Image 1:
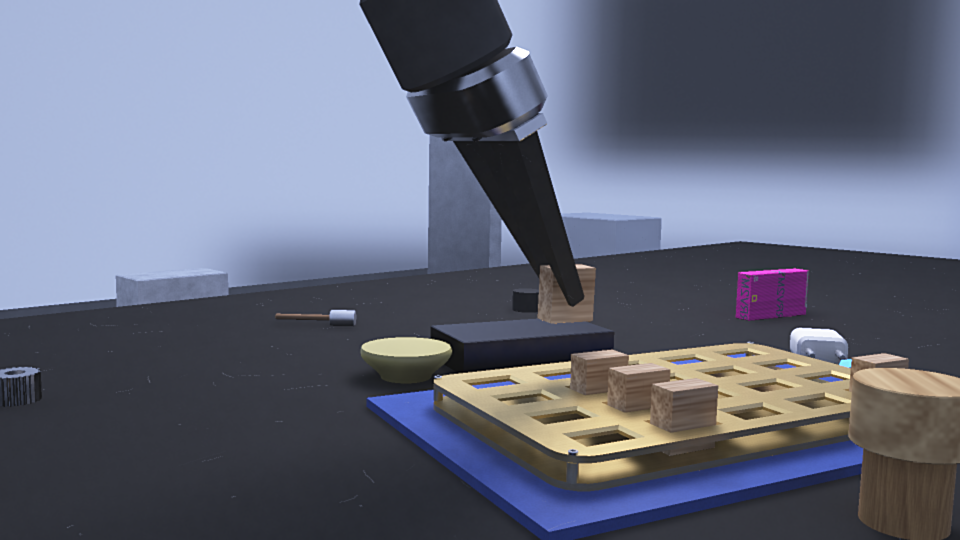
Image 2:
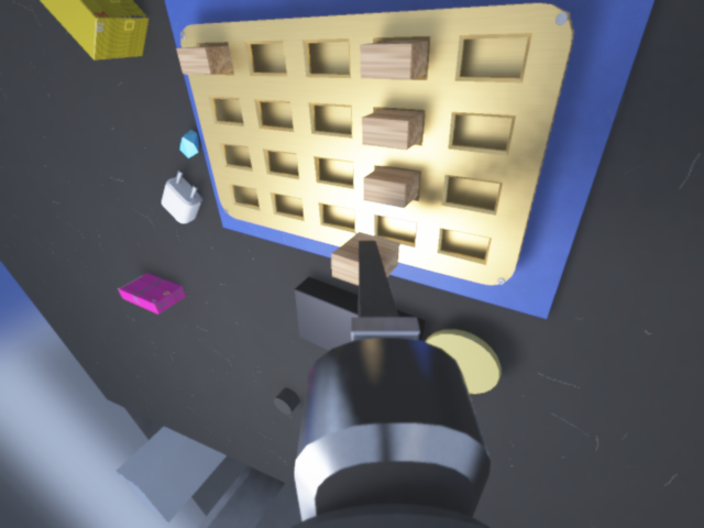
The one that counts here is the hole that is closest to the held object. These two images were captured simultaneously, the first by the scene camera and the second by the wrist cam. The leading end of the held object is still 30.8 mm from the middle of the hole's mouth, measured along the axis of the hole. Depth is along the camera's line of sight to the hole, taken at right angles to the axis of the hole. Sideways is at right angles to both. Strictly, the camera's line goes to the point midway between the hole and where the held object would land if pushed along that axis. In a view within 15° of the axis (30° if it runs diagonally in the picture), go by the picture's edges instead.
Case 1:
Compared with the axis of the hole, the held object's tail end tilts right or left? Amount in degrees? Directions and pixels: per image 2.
Left, 1°

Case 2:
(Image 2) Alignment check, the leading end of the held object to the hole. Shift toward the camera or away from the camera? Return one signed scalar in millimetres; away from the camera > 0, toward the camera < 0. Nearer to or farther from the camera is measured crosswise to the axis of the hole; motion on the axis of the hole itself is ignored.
6.5

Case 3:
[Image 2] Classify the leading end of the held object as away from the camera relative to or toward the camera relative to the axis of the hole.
Toward
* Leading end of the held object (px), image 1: [565, 319]
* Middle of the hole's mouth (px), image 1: [564, 373]
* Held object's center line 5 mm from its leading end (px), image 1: [565, 310]
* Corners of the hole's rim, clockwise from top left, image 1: [536, 372], [576, 367], [592, 374], [551, 379]
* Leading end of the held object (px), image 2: [378, 247]
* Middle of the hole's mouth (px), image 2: [394, 230]
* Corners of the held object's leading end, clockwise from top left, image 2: [359, 230], [400, 242], [398, 264], [358, 252]
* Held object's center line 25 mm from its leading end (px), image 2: [356, 268]
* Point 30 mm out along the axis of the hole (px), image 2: [373, 252]
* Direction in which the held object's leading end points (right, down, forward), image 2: [0.51, -0.47, 0.72]
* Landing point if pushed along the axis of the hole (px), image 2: [400, 225]
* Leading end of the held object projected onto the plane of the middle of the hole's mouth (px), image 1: [563, 376]

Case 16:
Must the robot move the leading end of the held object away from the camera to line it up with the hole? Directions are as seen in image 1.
Yes
